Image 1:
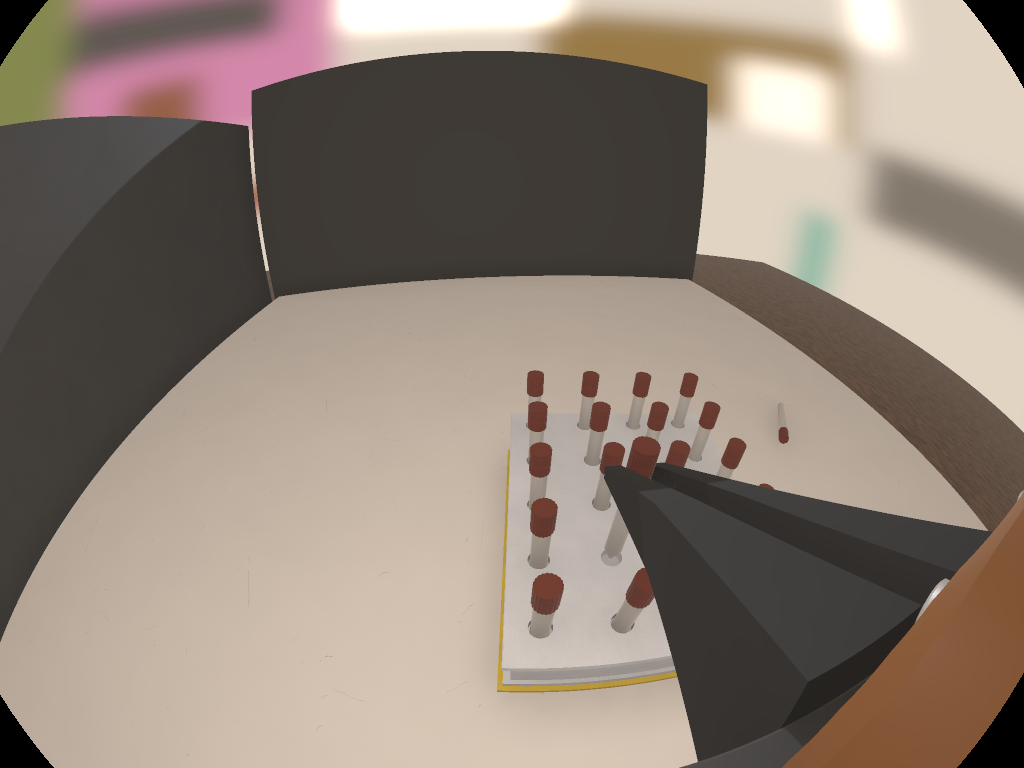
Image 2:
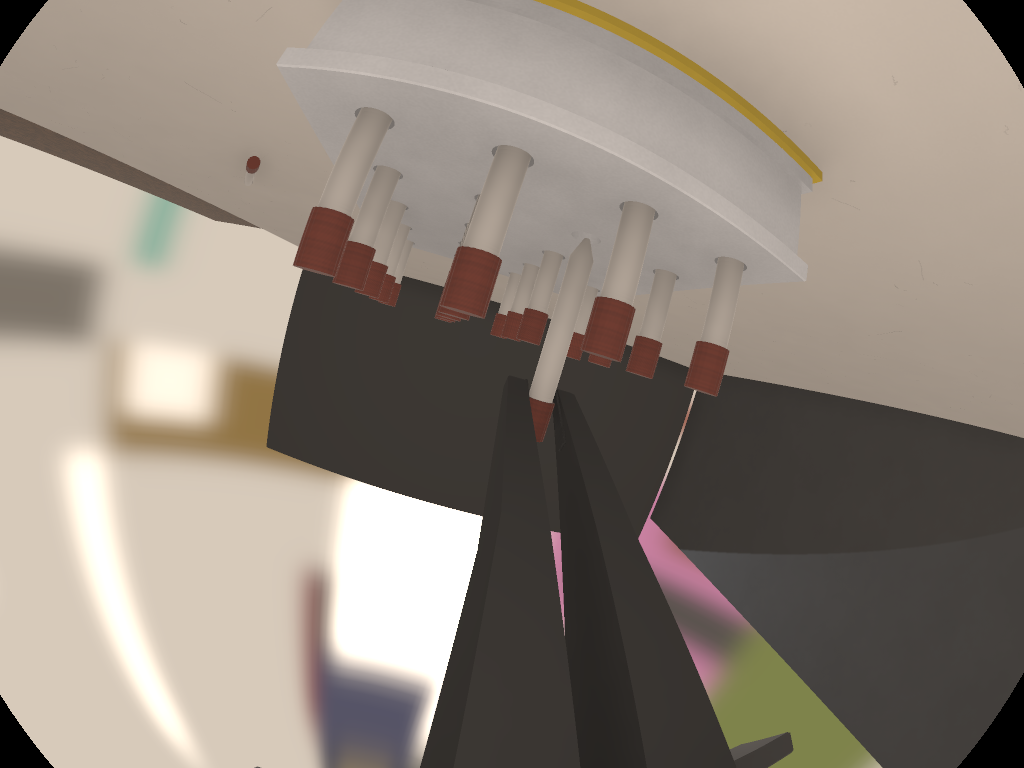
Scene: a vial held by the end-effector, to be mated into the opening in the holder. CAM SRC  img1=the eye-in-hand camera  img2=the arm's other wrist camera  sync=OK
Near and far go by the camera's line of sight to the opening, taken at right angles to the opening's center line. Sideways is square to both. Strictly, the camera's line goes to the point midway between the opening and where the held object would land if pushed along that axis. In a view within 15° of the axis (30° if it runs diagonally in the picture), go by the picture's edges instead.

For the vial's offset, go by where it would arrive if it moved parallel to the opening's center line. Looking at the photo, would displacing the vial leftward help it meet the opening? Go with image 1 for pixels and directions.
No

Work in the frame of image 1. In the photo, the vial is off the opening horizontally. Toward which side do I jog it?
The right side

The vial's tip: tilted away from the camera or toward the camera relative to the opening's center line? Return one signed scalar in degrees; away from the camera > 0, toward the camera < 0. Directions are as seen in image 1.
0
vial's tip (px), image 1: (610, 556)
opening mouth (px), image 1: (611, 557)
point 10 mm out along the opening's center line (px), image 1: (616, 545)
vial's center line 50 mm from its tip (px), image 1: (635, 484)
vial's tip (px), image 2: (587, 239)
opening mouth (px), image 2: (586, 237)
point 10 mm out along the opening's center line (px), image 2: (578, 264)
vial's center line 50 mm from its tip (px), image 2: (545, 381)
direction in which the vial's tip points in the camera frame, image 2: [0.29, -0.95, -0.09]
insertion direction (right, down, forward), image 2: [0.29, -0.95, -0.09]
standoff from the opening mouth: 0 mm
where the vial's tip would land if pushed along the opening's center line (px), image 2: (587, 238)
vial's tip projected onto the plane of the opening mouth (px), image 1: (610, 556)

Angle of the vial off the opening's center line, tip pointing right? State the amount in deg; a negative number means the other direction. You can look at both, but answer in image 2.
0
